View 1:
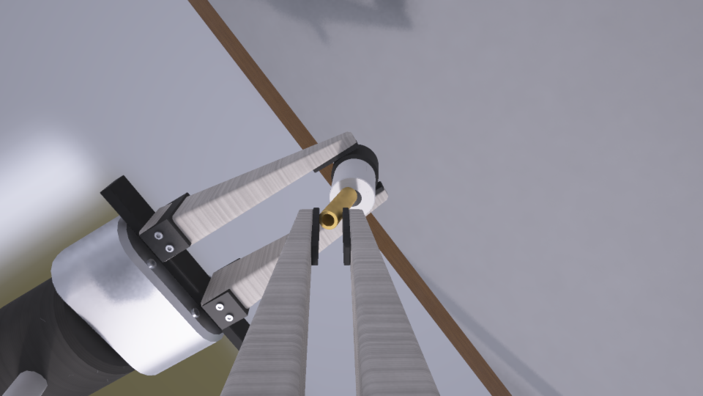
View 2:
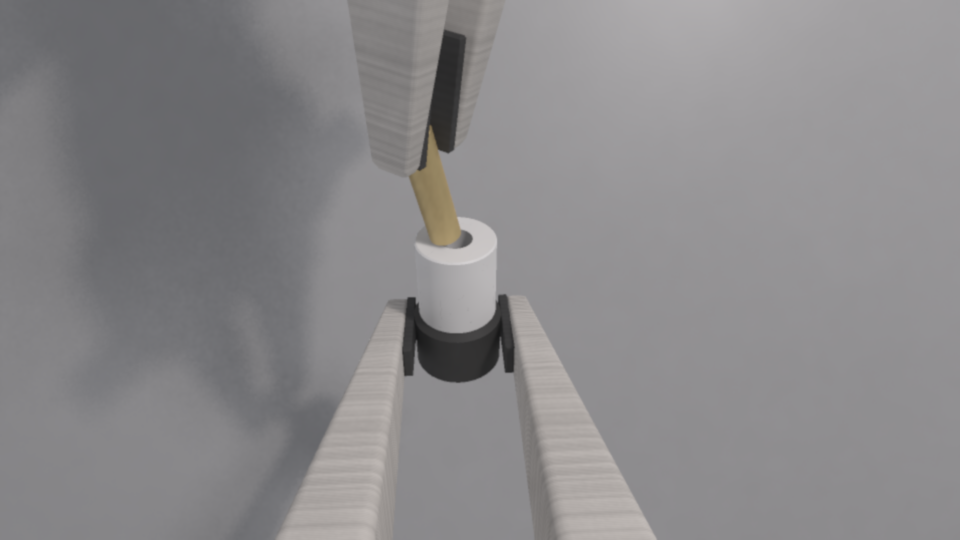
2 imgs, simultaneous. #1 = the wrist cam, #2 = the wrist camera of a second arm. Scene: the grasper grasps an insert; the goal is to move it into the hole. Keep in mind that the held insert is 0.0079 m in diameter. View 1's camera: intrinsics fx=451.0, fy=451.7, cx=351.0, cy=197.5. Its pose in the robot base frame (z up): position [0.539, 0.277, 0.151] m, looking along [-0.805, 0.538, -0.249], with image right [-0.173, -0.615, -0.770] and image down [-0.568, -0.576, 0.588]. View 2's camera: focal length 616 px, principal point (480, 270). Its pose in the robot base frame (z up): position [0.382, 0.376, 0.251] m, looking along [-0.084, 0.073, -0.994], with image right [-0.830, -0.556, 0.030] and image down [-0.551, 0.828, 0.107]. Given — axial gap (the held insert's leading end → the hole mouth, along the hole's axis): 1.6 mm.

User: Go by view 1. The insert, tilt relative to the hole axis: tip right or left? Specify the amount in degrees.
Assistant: 12.4° right
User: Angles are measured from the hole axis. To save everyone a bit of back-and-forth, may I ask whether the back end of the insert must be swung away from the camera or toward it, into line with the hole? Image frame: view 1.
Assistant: Away
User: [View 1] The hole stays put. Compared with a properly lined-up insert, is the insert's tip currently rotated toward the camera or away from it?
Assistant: The tip is rotated 5.1° away from the camera.
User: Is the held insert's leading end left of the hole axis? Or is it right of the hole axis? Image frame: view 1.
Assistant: Left
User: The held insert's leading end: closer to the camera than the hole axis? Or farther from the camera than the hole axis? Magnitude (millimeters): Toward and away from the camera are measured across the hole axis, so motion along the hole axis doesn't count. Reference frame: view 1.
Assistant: 2 mm closer
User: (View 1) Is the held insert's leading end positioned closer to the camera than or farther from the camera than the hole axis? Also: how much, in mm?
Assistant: 2 mm closer
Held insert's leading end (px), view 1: (348, 195)
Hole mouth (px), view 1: (352, 198)
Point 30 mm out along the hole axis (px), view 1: (348, 232)
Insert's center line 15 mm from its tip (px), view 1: (338, 207)
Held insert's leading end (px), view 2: (445, 234)
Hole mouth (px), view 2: (455, 238)
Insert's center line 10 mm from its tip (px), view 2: (435, 202)
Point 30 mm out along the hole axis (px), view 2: (452, 123)
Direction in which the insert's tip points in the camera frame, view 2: [0.19, 0.69, 0.70]
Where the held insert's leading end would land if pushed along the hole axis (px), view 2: (445, 239)
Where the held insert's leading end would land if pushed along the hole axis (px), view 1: (348, 194)
